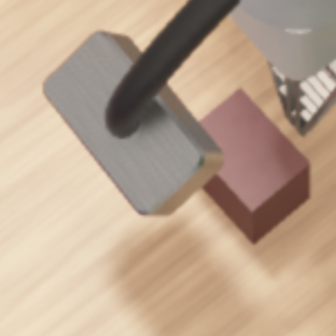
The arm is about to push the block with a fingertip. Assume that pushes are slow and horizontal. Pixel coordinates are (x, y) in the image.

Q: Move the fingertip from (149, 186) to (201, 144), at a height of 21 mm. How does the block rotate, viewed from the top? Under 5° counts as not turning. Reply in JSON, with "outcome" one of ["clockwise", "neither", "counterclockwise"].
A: {"outcome": "clockwise"}
